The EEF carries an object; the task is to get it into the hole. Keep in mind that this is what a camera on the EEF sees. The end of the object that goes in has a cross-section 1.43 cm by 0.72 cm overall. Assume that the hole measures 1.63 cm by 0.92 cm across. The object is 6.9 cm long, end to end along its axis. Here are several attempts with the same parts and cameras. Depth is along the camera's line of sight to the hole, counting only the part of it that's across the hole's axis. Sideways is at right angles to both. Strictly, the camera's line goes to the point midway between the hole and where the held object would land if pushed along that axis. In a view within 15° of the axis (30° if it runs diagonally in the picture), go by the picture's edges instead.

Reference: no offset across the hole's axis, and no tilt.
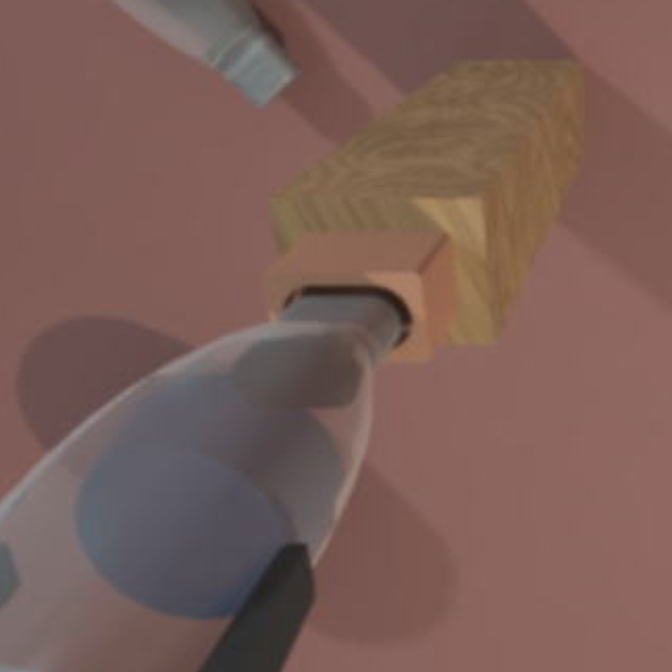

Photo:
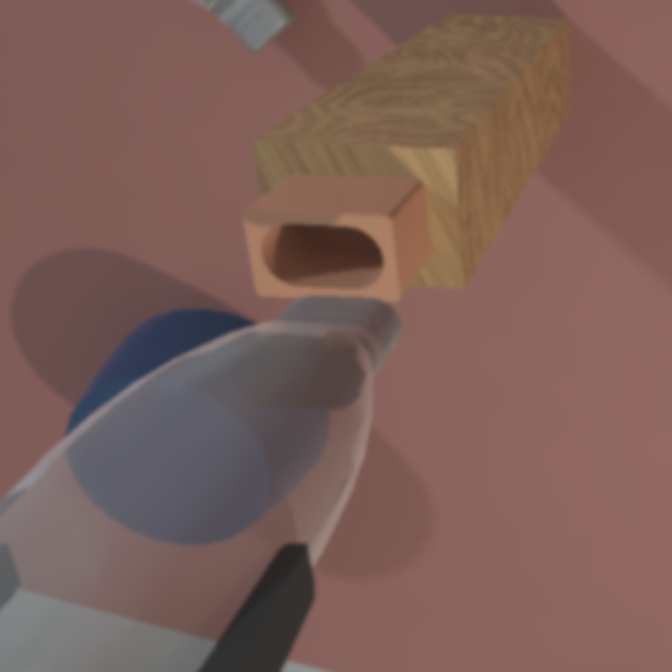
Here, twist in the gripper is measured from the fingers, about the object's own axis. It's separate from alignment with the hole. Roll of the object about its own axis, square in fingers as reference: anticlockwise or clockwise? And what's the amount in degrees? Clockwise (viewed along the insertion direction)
3° clockwise
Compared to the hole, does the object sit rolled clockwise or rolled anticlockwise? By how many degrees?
0°
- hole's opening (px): (322, 256)

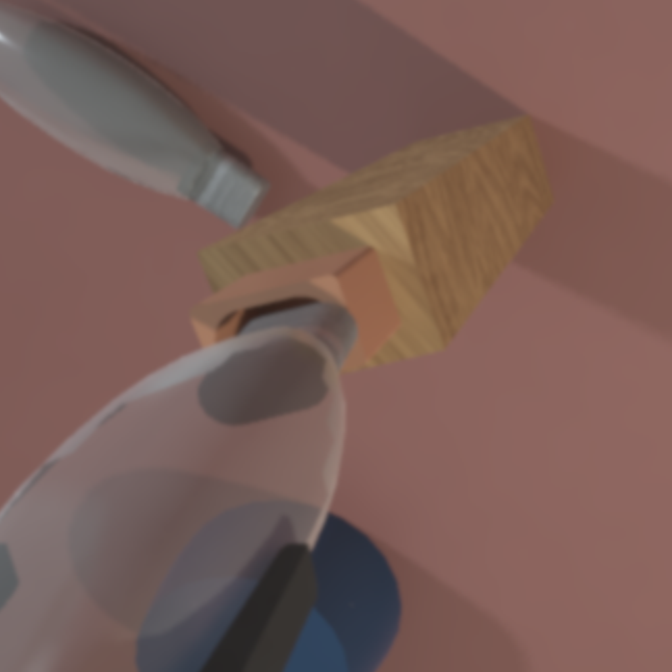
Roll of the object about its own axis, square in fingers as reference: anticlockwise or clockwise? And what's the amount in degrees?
12° anticlockwise
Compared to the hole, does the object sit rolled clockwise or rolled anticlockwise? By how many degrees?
1° clockwise
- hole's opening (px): (278, 337)

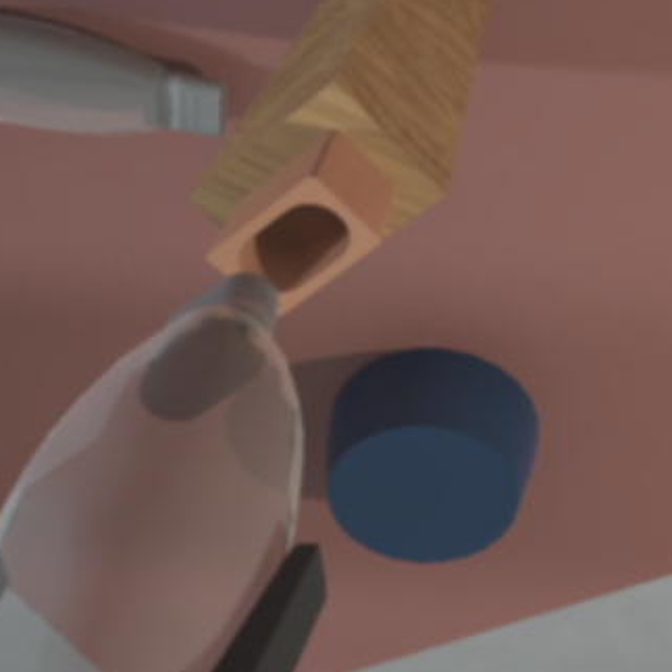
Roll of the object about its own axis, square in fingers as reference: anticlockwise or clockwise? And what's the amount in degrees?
31° anticlockwise
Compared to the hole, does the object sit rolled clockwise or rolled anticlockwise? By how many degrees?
5° clockwise
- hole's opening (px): (294, 249)

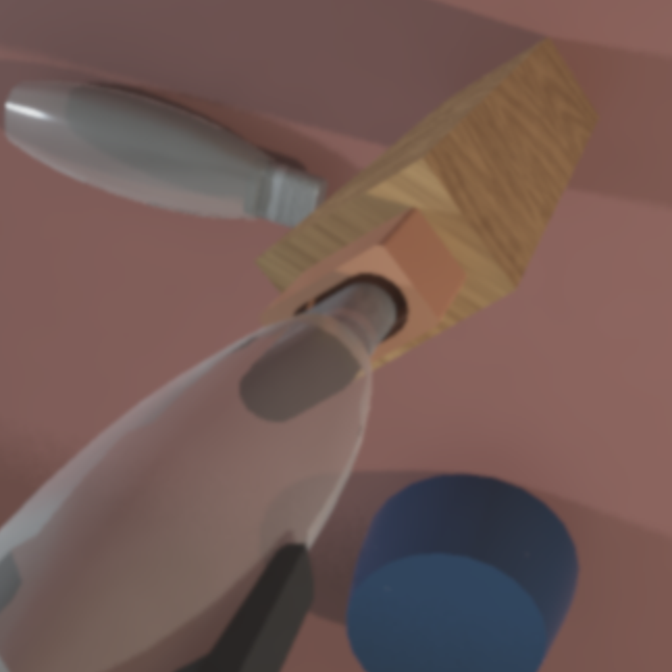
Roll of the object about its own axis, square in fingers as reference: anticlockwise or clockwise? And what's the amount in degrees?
30° anticlockwise
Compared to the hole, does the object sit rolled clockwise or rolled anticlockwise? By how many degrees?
0°
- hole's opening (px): (348, 320)

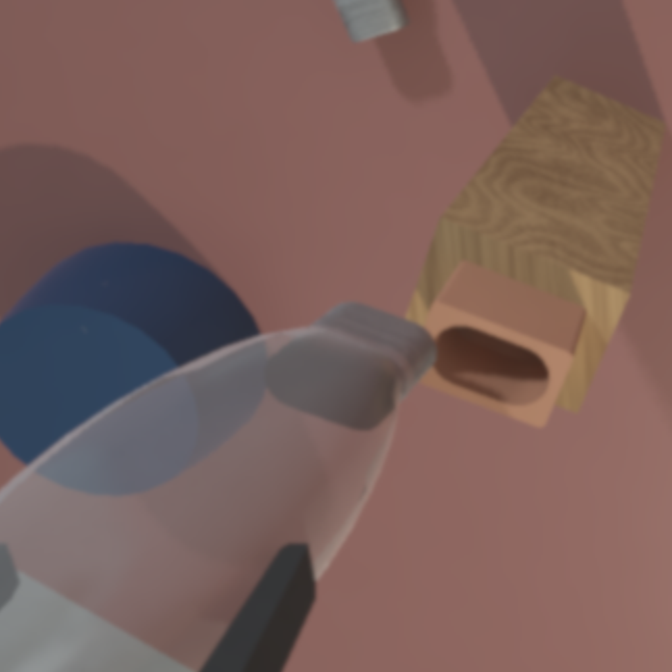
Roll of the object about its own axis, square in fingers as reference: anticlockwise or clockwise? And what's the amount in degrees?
20° clockwise
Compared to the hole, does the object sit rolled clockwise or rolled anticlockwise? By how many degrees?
4° anticlockwise
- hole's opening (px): (490, 366)

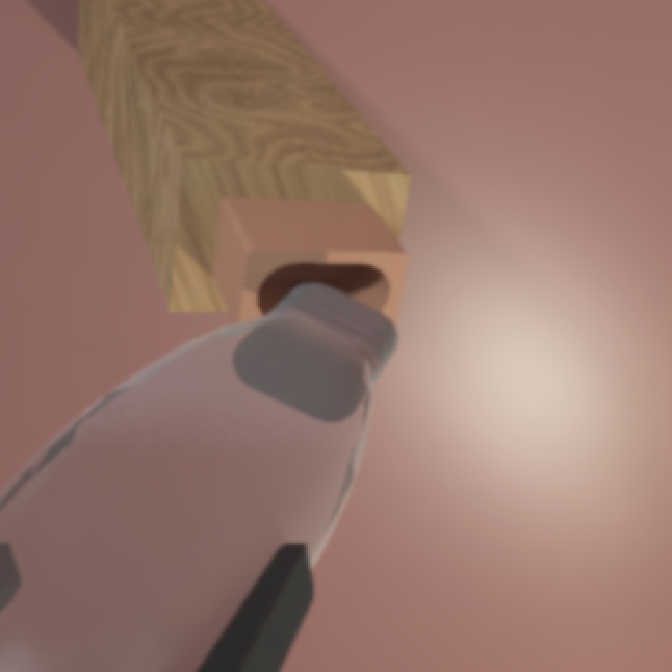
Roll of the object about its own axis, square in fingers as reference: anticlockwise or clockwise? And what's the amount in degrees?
31° clockwise
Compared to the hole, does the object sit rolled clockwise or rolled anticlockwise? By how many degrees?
14° clockwise
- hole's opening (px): (325, 295)

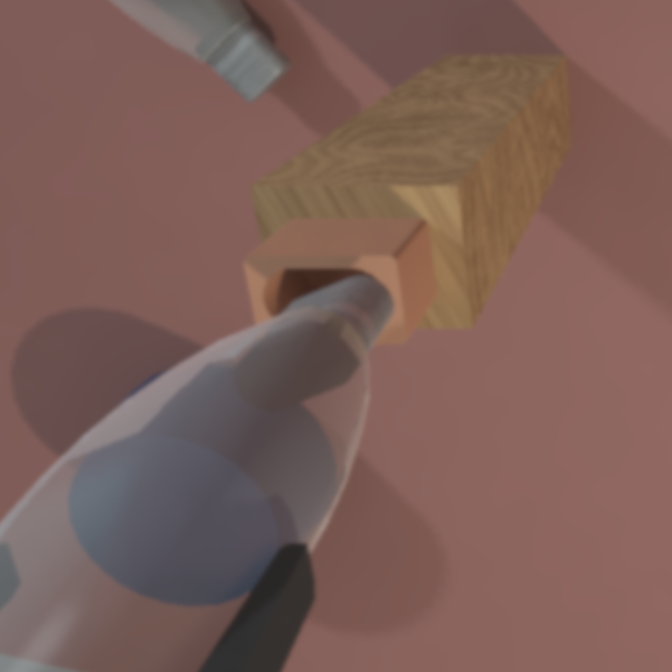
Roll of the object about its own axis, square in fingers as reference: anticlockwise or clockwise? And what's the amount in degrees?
23° anticlockwise
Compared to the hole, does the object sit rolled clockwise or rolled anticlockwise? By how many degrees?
23° anticlockwise
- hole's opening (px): (326, 300)
